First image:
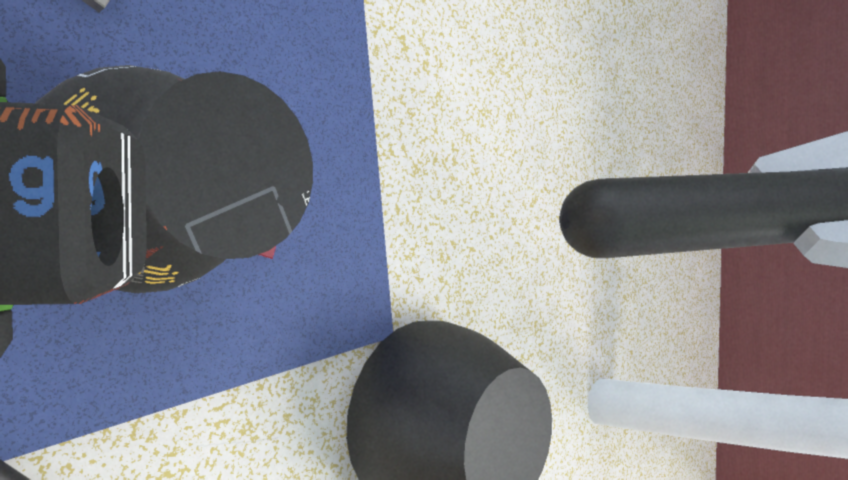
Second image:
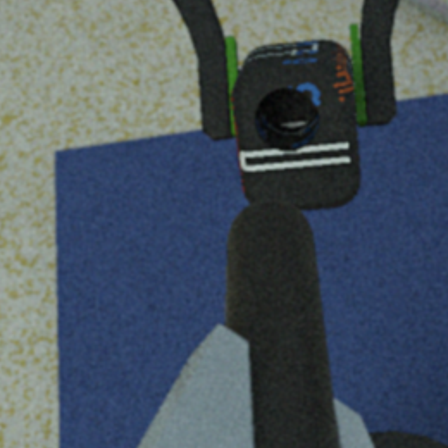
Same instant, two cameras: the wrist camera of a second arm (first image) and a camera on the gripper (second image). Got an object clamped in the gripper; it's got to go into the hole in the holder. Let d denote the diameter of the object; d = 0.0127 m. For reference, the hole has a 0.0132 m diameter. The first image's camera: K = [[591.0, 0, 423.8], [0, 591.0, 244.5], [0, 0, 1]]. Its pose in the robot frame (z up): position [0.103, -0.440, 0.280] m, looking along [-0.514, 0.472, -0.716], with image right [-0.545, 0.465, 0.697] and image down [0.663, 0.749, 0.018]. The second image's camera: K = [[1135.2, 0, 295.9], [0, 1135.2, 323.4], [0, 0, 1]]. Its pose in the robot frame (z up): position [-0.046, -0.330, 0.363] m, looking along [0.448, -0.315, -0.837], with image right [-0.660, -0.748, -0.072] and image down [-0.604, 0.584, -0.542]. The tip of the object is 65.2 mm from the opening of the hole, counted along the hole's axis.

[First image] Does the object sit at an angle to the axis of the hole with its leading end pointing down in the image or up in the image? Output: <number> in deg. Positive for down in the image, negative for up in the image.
4
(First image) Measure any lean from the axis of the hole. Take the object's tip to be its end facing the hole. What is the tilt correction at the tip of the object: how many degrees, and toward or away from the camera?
7° away from the camera
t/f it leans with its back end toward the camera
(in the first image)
false
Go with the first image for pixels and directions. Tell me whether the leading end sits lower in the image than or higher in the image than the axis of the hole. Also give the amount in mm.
0.2 mm higher
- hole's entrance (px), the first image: x=109, y=216
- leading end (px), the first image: x=565, y=220
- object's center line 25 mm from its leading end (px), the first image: x=697, y=212
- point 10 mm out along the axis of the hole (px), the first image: x=188, y=217
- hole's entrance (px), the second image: x=286, y=120
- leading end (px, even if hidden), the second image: x=269, y=224
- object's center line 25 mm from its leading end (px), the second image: x=273, y=306
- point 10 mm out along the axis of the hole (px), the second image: x=284, y=132
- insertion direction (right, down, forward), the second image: [0.03, -0.40, 0.92]
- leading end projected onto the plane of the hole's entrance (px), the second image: x=287, y=121
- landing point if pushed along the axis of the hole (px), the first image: x=109, y=215
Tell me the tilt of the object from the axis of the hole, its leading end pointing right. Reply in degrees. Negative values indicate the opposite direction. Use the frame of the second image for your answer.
-4
